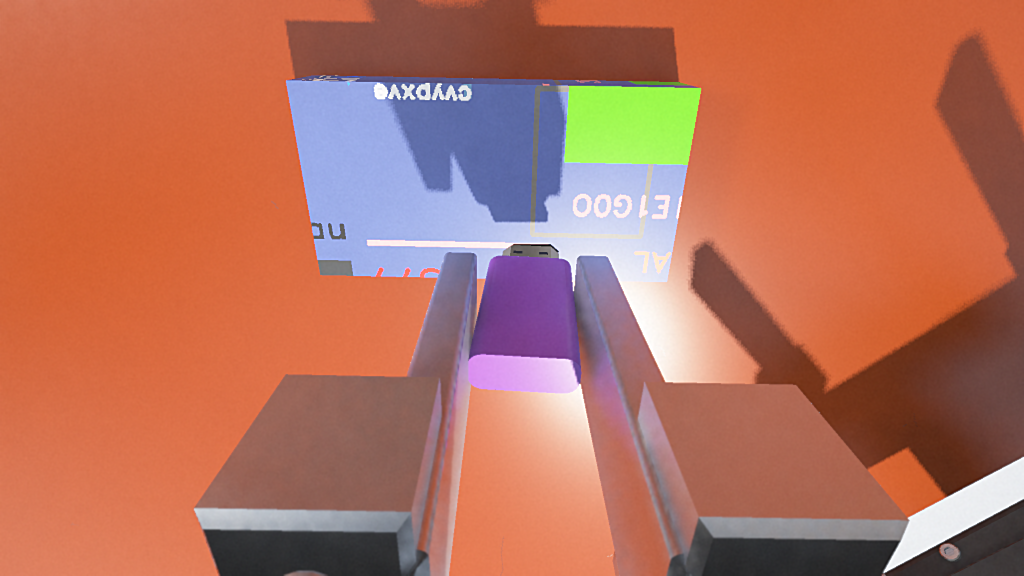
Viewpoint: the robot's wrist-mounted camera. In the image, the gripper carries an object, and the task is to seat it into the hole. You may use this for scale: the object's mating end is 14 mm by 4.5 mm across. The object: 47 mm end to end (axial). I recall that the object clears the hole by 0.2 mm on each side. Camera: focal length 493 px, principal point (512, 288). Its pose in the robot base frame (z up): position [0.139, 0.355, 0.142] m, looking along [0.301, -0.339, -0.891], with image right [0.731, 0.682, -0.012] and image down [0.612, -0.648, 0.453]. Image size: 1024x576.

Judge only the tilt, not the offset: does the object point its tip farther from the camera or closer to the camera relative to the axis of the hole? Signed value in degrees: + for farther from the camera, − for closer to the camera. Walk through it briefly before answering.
If it were straight, the object would be seen about 23° from end-on
It's seen about 25° from end-on
Its rear end leans 25 - 23 = 2° farther from the camera, so its tip points closer to the camera
Final answer: -2

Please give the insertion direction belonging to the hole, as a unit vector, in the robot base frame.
[0.00, 0.00, -1.00]

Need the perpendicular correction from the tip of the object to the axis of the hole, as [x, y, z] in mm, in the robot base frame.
[3.1, -2.4, 0.0]

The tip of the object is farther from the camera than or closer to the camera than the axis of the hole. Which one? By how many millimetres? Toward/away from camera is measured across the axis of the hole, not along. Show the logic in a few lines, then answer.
Tip at (530, 253), hole at (532, 252)
Gap along the axis ≈ 9.9 mm
Pushed straight in, it lands at (529, 239)
Its miss has a component of 13.3 px closer to the camera
Scale that way ≈ 3.44 px/mm
Offset = 13.3 / 3.44 = 3.9 mm
Final answer: Closer, 3.9 mm

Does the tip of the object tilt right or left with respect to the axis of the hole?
Right

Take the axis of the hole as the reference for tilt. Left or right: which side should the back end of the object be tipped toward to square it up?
Right

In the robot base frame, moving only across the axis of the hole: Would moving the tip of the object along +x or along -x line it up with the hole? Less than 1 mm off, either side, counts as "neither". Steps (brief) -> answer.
Move right ≈ 0.4 mm, along [0.68, 0.73, 0.00]
Move farther from the camera ≈ 3.9 mm, along [0.73, -0.68, 0.00]
x: 0.4 × 0.68 + 3.9 × 0.73 = 3.1 mm
Final answer: +x

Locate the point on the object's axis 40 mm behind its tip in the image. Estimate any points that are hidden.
(525, 349)

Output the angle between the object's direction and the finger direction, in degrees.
5°

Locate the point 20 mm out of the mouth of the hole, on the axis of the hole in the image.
(534, 285)
